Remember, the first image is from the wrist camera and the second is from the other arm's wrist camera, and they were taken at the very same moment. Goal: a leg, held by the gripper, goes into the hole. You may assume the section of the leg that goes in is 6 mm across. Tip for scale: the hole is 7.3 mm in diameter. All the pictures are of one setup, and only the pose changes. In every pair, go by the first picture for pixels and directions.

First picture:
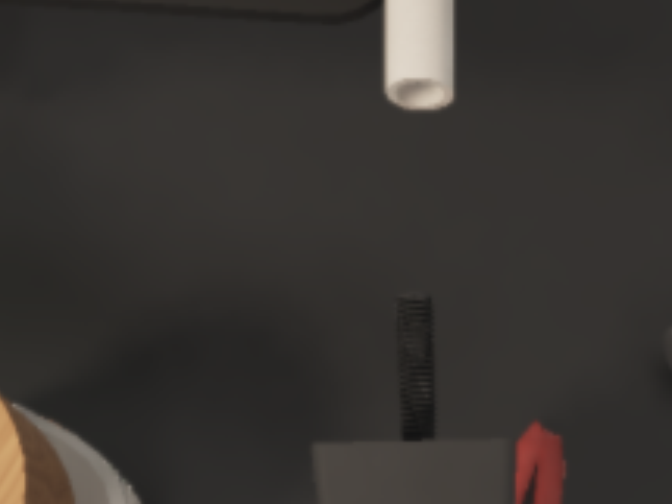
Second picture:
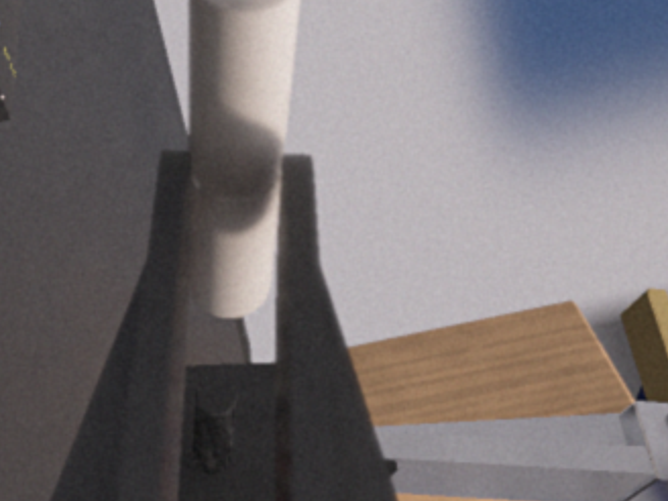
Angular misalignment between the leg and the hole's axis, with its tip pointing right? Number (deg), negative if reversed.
-2
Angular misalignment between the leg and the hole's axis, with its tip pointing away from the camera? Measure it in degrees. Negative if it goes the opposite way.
-1
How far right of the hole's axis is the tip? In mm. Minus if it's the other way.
-0.9
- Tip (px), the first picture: [414, 297]
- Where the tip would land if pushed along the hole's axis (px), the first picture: [413, 97]

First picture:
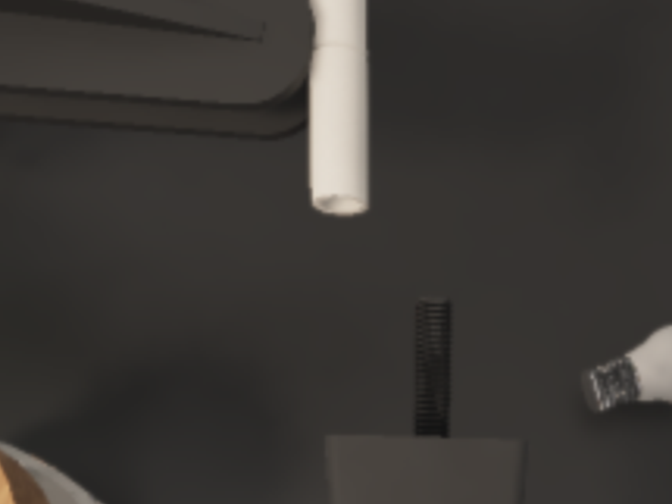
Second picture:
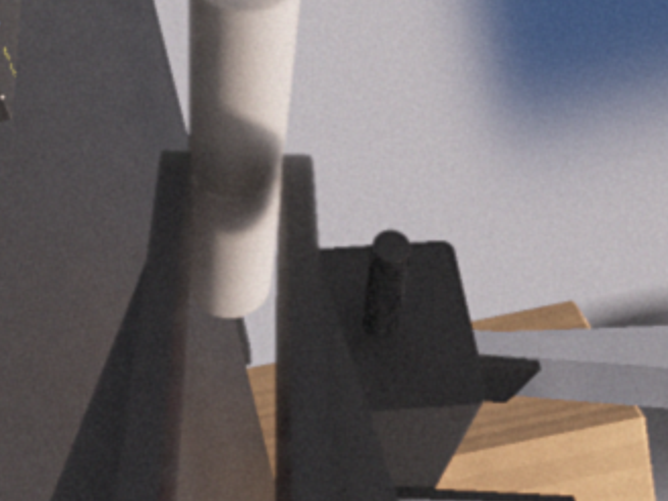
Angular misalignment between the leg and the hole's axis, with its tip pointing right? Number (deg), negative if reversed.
1
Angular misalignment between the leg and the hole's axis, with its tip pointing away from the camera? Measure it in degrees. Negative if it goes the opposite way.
3
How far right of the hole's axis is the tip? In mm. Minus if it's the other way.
15.4
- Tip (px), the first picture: [433, 301]
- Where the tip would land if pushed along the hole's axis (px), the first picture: [433, 147]
